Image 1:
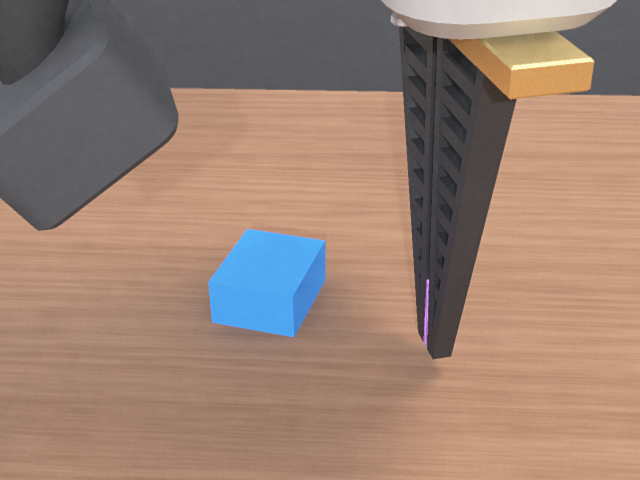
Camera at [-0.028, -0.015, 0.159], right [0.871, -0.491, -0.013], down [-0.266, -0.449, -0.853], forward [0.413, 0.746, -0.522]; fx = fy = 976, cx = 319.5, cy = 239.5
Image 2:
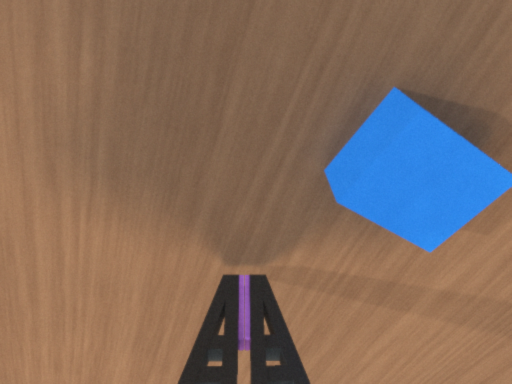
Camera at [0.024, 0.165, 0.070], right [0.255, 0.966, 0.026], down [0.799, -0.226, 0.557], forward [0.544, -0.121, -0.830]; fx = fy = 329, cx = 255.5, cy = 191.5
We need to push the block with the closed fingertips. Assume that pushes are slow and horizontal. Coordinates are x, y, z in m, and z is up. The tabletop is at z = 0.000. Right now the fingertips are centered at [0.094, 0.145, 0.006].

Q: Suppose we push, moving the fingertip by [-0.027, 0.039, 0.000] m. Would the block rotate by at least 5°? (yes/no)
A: yes

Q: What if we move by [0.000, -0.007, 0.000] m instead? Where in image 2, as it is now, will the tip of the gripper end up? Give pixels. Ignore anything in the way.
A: [220, 285]

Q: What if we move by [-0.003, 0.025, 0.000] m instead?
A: [329, 254]
